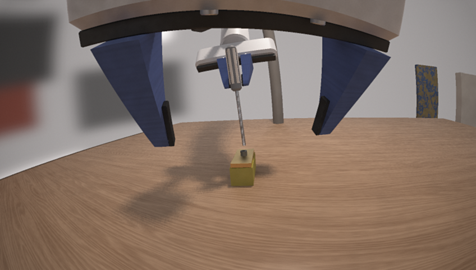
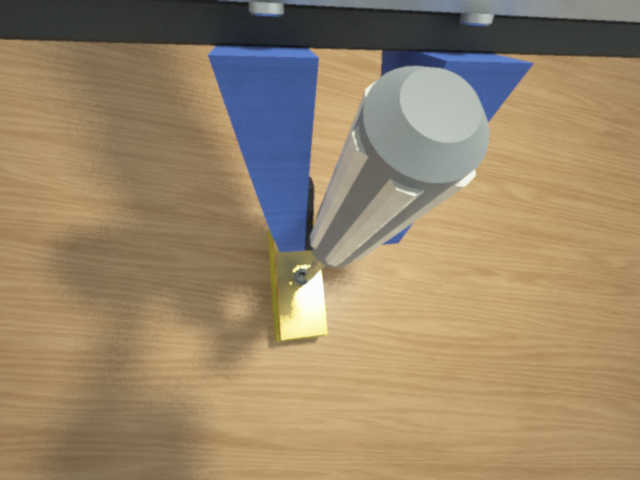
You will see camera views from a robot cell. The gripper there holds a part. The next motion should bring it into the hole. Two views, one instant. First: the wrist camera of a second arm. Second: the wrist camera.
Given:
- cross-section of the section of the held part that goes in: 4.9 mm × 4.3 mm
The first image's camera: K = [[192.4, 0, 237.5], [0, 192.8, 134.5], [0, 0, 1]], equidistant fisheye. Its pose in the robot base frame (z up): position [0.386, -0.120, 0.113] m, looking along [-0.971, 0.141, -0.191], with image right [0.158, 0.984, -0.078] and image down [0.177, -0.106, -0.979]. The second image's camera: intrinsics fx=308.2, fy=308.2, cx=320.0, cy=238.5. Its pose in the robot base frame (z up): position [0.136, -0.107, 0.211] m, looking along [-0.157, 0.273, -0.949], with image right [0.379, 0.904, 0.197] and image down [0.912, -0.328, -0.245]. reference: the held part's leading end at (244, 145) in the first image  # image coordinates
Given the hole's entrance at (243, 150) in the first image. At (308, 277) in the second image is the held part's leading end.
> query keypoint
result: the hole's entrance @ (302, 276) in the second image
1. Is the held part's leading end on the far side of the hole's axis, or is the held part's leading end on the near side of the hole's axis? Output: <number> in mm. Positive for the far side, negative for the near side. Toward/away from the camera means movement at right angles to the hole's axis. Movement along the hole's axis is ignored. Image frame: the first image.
-1.7
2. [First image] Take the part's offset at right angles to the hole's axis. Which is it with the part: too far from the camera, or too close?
Too close to the camera, 1.7 mm.
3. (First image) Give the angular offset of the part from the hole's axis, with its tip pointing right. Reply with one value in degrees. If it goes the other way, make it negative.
3
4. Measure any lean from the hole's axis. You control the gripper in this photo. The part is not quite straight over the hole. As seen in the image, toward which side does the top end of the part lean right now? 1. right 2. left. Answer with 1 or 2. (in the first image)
2
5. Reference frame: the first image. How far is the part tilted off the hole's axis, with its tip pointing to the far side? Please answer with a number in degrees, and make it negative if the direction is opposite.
-1
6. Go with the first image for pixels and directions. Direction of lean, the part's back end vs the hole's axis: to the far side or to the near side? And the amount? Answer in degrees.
far side, 1°
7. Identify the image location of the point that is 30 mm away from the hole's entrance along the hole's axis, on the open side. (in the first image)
(242, 130)
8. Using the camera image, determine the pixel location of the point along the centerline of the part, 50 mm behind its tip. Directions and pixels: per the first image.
(239, 110)
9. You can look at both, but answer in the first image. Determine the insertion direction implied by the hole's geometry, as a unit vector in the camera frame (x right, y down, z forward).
[0.08, 0.98, 0.19]
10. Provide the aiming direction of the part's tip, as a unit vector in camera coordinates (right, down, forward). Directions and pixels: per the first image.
[0.14, 0.97, 0.18]
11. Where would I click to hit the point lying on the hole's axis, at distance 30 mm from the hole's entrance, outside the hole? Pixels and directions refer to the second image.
(311, 268)
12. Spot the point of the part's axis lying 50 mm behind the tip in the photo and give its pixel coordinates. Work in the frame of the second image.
(321, 260)
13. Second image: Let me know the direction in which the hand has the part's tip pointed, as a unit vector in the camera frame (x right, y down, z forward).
[-0.14, 0.25, 0.96]
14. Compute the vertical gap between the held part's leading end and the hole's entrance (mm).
8.2 mm
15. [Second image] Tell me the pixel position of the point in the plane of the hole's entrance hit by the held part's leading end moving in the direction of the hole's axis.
(306, 278)
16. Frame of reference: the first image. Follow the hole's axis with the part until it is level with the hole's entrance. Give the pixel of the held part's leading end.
(244, 151)
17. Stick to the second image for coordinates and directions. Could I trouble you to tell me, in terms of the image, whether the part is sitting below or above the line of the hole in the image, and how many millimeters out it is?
Below, 1.3 mm
